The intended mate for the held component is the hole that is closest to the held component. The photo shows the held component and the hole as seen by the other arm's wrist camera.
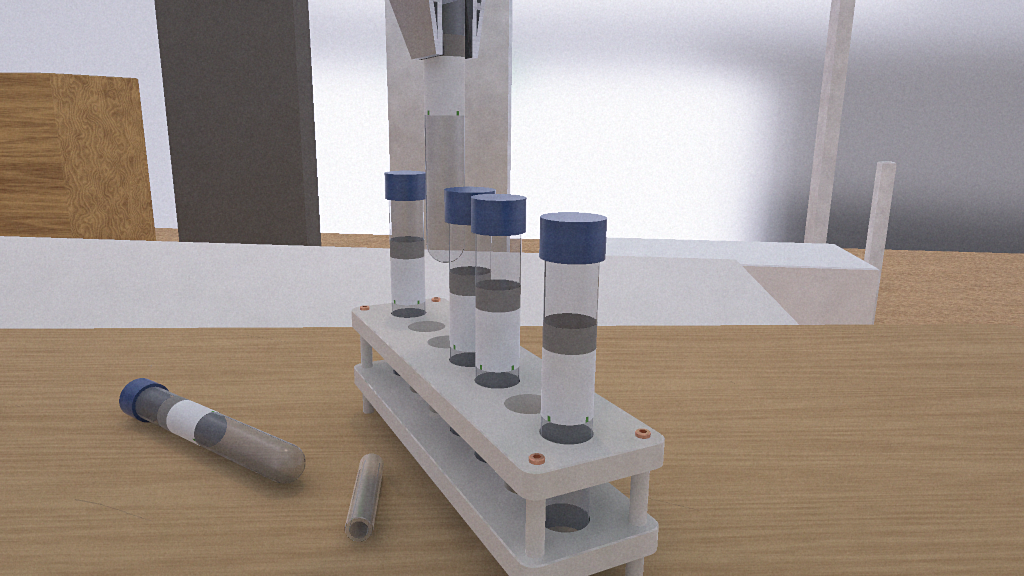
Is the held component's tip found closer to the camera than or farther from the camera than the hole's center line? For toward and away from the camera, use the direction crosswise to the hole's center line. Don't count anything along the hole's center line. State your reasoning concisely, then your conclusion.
Bottom at [445, 262], hole at [447, 341]
Gap along the axis ≈ 29.8 mm
Pushed straight in, it lands at [446, 338]
Its miss has a component of 3.2 px farther from the camera
Scale that way ≈ 0.84 px/mm
Offset = 3.2 / 0.84 = 3.8 mm
Final answer: farther

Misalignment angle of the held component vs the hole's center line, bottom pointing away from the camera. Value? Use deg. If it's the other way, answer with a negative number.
0

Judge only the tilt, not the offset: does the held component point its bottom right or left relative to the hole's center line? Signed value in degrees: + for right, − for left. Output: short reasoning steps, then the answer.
Bottom at [445, 262]
50 mm back along its center line: [444, 123]
If it were straight, that would be at [444, 123]
The difference has a component of 0.3 px right
At about 2.84 px/mm, that's 0.3 / 2.84 = 0.1 mm
Its upper end leans asin(0.1 / 50) = 0° that way
Final answer: 0
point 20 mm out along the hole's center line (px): [446, 290]
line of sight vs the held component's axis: 78°
